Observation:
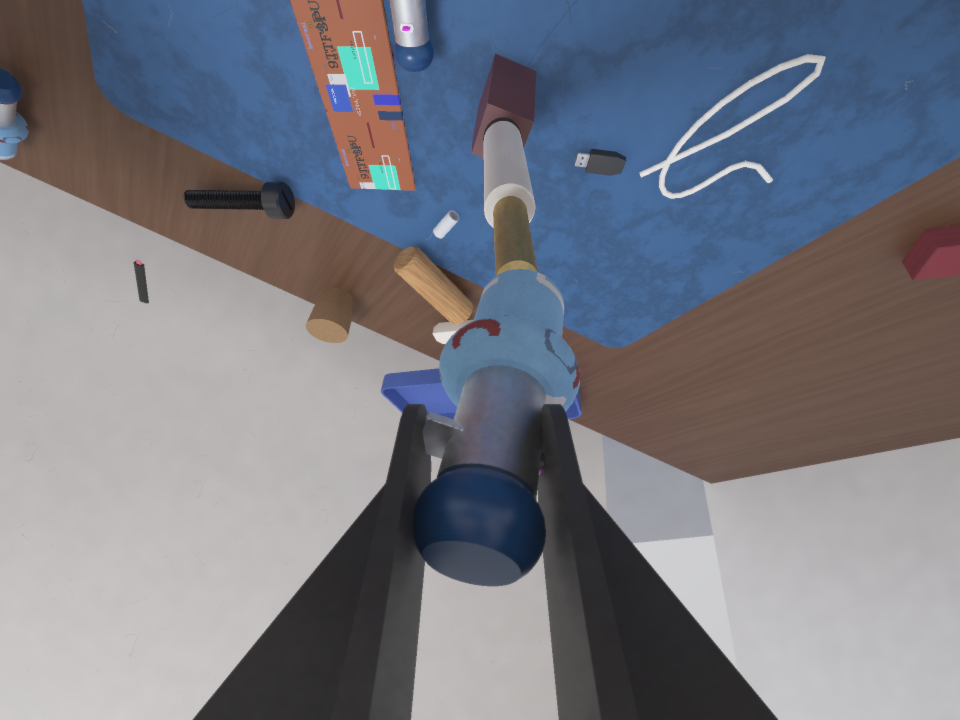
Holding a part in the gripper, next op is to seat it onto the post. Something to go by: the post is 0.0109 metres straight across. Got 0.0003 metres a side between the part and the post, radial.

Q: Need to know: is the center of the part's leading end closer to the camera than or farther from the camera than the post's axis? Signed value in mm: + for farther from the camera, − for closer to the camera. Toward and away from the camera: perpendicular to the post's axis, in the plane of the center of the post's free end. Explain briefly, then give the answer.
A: Leading end at x=522, y=304, post at x=517, y=283
Gap along the axis ≈ 12.6 mm
Pushed straight on, it lands at x=518, y=274
Its miss has a component of 8.7 px closer to the camera
Scale that way ≈ 3.41 px/mm
Offset = 8.7 / 3.41 = 2.6 mm
Answer: -2.6
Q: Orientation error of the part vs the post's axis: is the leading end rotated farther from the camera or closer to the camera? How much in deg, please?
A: 2° farther
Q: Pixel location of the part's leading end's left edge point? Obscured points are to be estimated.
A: x=481, y=305
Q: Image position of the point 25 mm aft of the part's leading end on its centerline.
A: x=506, y=382
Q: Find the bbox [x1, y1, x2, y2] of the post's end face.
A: [503, 271, 531, 294]
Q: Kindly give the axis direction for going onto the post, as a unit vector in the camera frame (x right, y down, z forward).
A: [0.00, -0.68, 0.73]
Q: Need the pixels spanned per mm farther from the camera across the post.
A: 3.4
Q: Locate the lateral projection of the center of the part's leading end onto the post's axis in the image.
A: x=520, y=314
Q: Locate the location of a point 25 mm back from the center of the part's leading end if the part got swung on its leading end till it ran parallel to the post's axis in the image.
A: x=531, y=384
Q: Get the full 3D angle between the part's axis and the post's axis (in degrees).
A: 10
